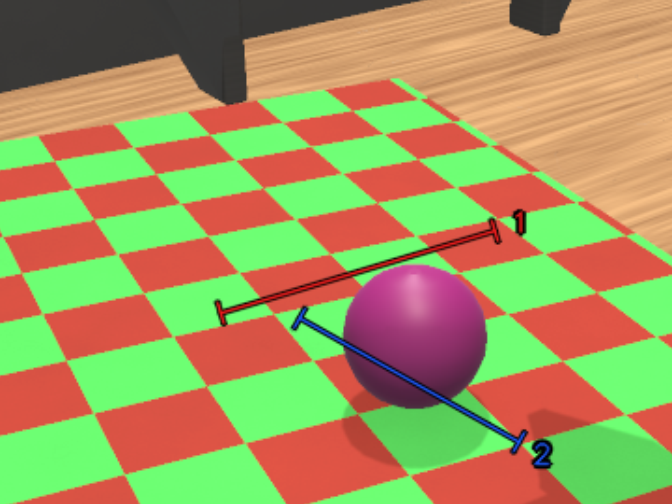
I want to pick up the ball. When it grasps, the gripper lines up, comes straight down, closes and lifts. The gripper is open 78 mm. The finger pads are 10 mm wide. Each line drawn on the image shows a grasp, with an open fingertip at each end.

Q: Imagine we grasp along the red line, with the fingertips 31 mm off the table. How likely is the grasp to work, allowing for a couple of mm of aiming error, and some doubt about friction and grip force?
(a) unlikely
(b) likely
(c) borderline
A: a
